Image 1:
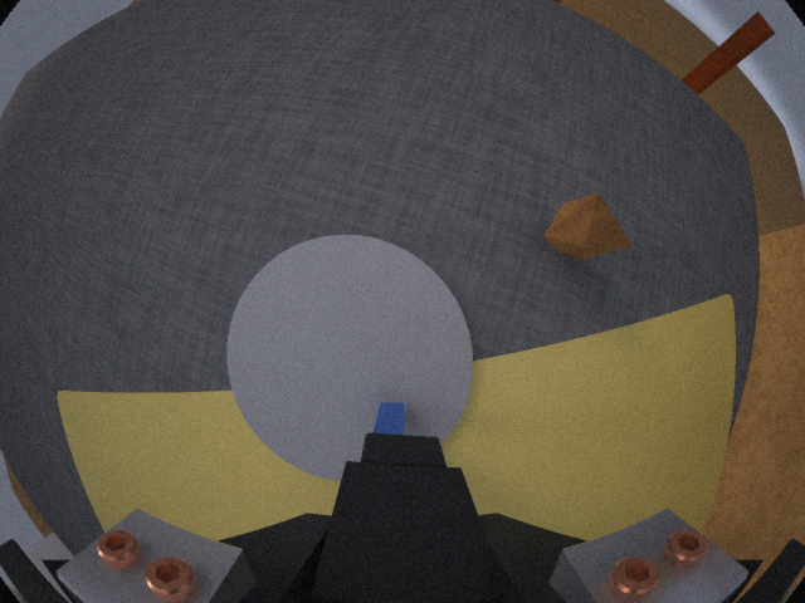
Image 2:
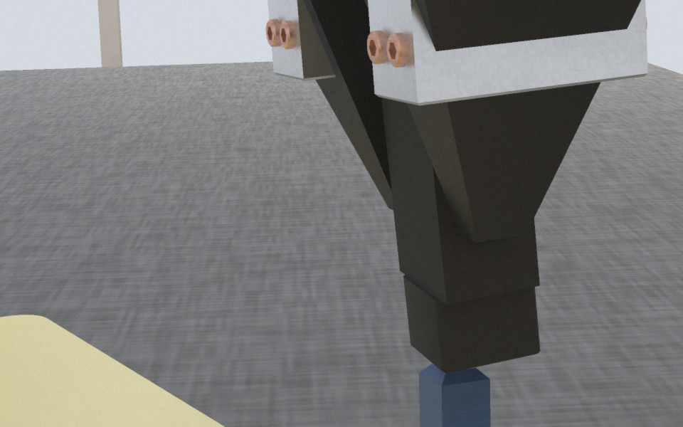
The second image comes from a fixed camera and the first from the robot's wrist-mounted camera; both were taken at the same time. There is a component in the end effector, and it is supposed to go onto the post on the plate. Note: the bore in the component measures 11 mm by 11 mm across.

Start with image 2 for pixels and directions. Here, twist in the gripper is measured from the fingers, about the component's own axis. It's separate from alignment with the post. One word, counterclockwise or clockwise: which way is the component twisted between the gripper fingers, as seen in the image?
clockwise

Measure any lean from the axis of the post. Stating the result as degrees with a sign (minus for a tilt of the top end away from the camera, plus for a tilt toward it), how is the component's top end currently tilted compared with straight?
+3.7°

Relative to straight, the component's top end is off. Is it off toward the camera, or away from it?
toward

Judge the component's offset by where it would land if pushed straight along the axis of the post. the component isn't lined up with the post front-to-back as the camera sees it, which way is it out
forward, toward the camera

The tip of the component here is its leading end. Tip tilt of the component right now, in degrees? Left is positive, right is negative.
-4.4°

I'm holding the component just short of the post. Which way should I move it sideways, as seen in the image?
Left.

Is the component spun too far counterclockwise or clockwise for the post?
Clockwise
